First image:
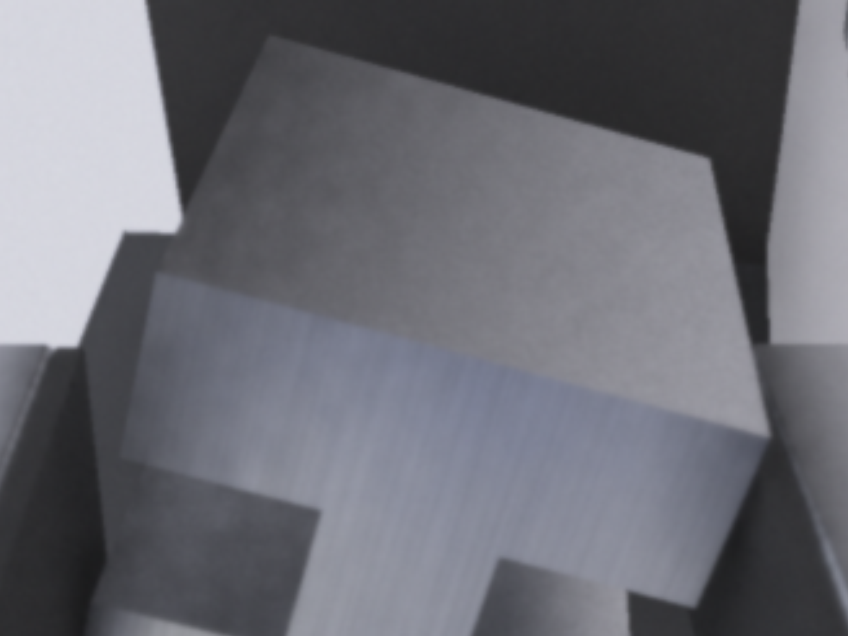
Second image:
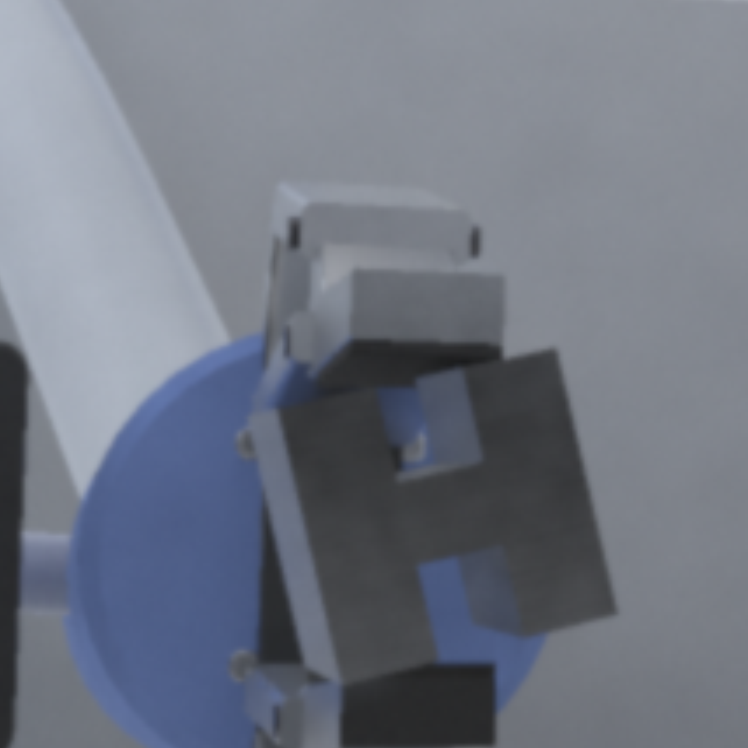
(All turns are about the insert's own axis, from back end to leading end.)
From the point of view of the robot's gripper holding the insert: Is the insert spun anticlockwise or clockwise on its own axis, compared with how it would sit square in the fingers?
clockwise
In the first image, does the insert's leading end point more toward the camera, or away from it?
away
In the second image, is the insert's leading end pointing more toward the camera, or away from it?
toward
